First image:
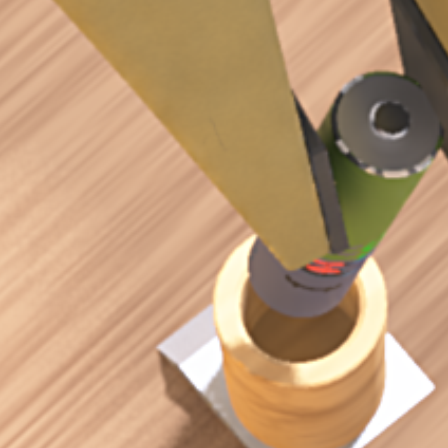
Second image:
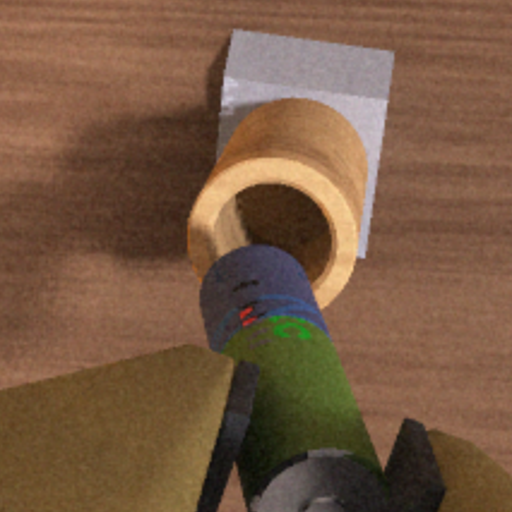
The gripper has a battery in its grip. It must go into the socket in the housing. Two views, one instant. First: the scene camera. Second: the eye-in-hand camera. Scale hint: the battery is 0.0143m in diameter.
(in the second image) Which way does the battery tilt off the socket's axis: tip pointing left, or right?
Left

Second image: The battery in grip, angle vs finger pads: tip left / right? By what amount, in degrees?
15° left

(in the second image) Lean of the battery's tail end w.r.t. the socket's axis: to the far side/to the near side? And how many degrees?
2° to the far side

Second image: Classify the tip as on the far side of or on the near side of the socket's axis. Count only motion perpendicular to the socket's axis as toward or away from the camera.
Far side

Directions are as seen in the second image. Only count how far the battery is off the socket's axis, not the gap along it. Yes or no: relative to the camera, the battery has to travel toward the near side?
Yes
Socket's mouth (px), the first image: (299, 303)
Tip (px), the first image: (298, 268)
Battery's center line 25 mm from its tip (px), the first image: (341, 199)
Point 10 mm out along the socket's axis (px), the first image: (297, 284)
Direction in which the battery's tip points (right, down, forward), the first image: [-0.34, 0.41, 0.85]
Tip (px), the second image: (254, 295)
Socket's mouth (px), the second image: (271, 243)
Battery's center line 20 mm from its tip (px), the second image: (277, 368)
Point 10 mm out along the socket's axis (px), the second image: (264, 265)
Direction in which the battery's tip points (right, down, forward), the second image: [-0.17, -0.54, 0.83]
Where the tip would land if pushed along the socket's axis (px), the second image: (270, 248)
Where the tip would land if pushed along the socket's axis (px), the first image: (302, 308)
